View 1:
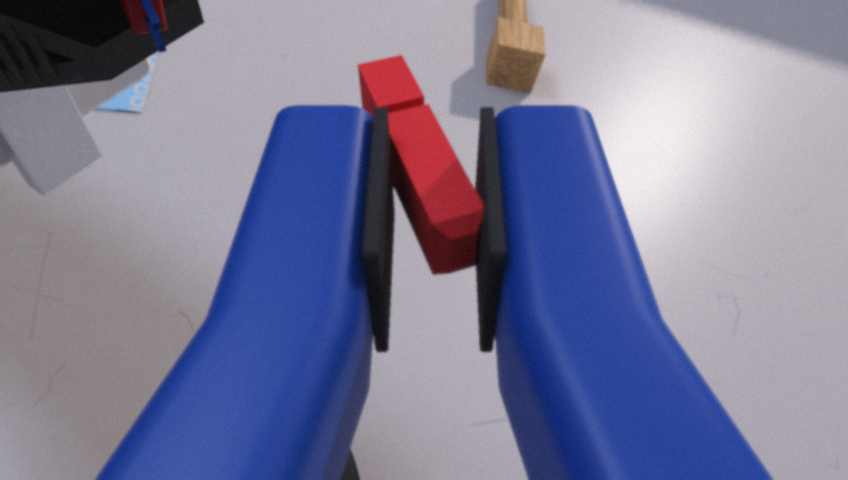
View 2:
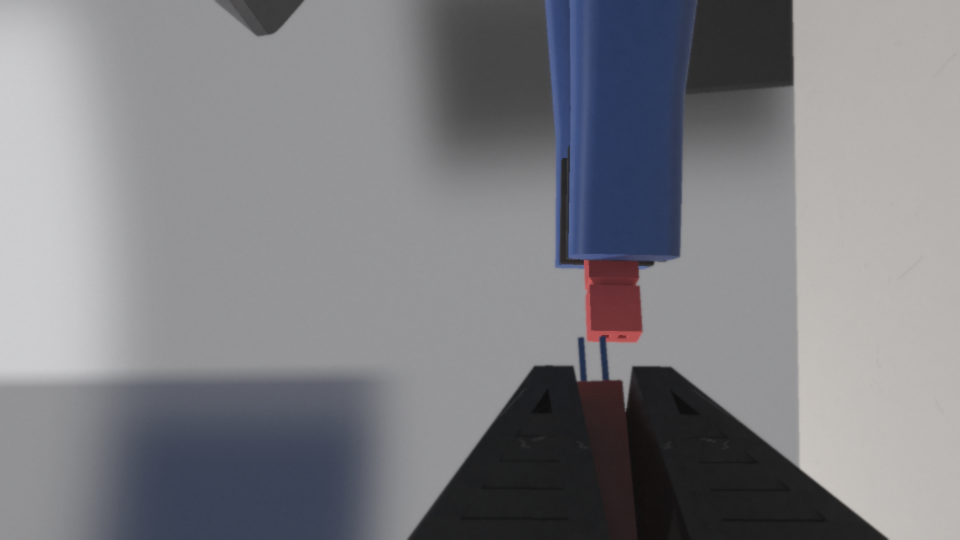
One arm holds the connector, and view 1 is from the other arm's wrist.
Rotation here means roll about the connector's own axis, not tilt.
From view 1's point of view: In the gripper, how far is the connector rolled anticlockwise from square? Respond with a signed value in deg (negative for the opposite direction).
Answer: -6
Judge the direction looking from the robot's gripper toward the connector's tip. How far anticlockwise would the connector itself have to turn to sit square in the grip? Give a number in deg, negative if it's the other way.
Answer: -6
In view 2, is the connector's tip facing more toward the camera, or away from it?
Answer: away
